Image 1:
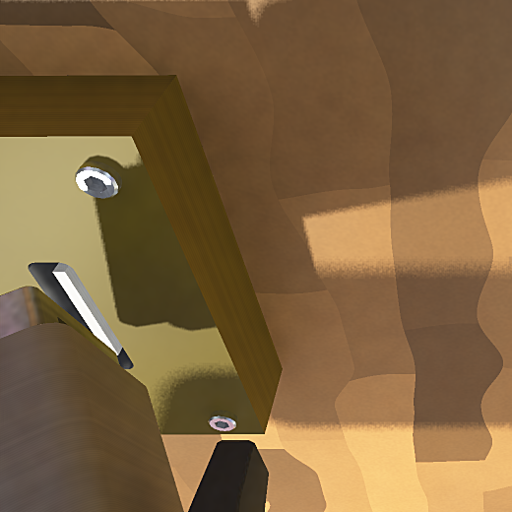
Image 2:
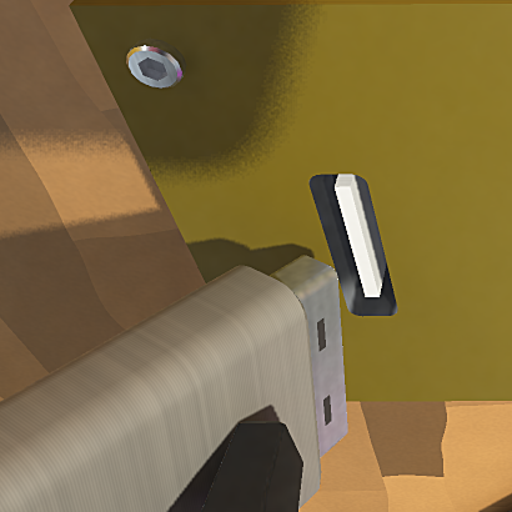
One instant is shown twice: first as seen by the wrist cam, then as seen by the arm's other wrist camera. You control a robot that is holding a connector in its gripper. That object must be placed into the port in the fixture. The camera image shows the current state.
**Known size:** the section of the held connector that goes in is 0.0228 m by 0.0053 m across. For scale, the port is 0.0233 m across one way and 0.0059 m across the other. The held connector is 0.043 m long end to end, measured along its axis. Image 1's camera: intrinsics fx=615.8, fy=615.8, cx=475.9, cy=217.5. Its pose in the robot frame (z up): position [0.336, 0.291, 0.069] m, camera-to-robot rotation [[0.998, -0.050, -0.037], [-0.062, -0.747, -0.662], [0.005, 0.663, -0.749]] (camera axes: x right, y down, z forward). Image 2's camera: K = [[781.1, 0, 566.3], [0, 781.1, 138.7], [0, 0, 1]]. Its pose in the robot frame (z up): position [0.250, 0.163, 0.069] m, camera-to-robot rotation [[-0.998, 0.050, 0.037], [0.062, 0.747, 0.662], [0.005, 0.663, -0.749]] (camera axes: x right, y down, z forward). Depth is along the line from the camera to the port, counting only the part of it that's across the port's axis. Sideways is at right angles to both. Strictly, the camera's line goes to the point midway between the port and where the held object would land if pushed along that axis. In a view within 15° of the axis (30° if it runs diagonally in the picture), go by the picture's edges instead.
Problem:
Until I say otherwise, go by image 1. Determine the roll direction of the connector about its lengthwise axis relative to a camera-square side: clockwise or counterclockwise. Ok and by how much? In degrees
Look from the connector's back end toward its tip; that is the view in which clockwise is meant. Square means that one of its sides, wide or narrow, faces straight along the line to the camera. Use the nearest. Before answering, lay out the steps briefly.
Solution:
Across its tip, its midline runs from x=34, y=341 to x=80, y=322
Square to the camera, that would run from x=31, y=338 to x=82, y=325
So it's rolled about 19° counterclockwise
Answer: 19° counterclockwise
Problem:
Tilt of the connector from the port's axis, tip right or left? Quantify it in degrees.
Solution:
34° left
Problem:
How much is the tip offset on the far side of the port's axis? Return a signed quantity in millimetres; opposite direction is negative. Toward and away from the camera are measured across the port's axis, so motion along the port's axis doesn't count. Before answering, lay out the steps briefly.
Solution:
Image 1: tip at x=57, y=331, port at x=85, y=320
Image 2: tip at x=326, y=348, port at x=357, y=251
Let g be the gap along the axis, d the offset away from image 1's camera, and s the offset to the right in image 1
s ≈ -2.1 mm
In image 1 it looks 2.3 mm out along the axis: 0.84 g + 0.54 d + 0.01 s = 2.3
In image 2 it looks 10.6 mm out along the axis: 0.78 g - 0.59 d - 0.22 s = 10.6
Solving: g = 7.5 mm, d = -7.3 mm
Answer: -7.3
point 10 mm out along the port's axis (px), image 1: x=48, y=382
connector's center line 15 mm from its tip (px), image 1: x=84, y=442
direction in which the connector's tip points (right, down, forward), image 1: [-0.49, -0.75, 0.43]
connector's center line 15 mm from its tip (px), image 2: x=206, y=439
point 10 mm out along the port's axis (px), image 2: x=337, y=329
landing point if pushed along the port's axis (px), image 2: x=341, y=292
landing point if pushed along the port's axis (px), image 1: x=86, y=286
